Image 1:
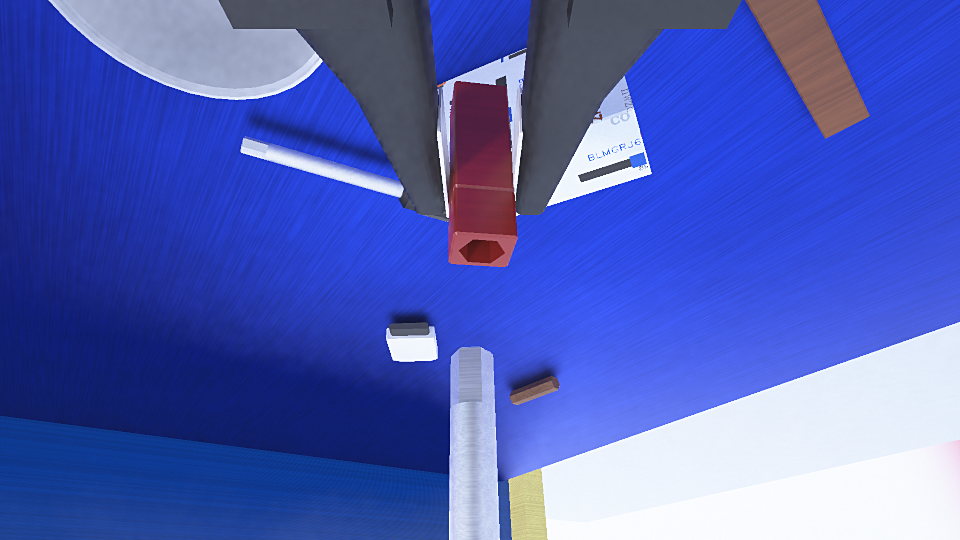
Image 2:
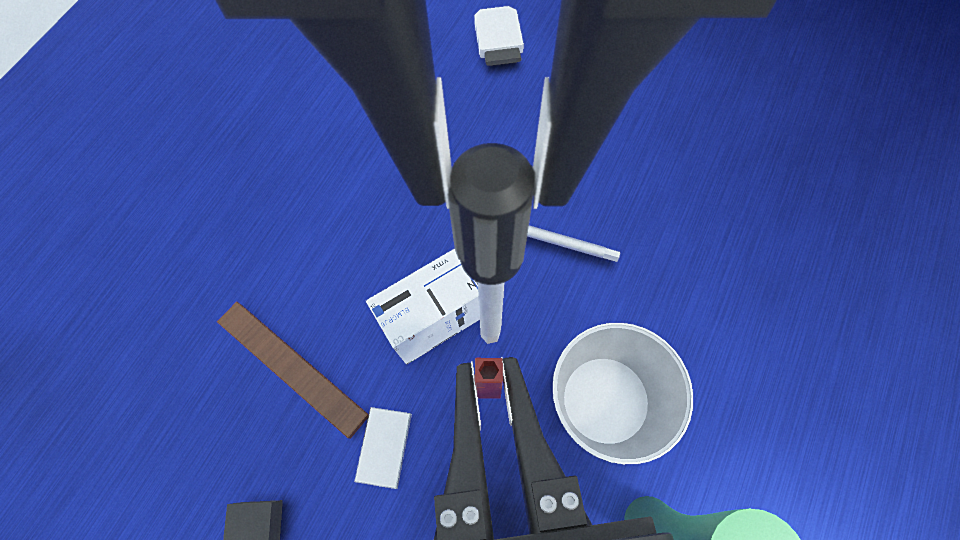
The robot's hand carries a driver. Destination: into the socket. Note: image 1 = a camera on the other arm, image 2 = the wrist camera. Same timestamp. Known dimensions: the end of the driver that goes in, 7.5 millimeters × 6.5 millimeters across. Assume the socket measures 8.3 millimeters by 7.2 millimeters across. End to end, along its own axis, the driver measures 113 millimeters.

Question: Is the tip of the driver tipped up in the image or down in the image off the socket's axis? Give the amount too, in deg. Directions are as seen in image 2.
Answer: Up, 0.3 degrees
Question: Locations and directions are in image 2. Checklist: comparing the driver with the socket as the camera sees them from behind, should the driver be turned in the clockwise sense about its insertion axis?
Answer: Yes
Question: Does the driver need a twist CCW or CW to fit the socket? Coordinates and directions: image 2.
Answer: It needs a 13.4° twist CW.
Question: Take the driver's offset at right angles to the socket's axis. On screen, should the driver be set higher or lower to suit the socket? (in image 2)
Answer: lower
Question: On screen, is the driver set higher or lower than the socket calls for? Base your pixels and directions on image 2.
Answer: higher
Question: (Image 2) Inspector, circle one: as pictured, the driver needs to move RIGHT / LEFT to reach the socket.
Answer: Left
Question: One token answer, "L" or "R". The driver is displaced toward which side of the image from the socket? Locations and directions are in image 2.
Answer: R
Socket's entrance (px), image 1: [482, 251]
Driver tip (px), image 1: [471, 353]
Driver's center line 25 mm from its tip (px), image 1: [473, 505]
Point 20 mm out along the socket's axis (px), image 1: [484, 358]
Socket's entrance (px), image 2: [488, 370]
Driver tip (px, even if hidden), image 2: [490, 334]
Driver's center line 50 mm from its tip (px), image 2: [490, 288]
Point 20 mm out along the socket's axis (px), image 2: [488, 358]
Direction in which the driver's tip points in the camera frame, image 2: [0.02, 0.38, 0.92]
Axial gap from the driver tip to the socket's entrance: 15 mm
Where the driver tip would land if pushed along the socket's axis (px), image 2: [490, 344]
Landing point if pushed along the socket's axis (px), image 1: [470, 280]
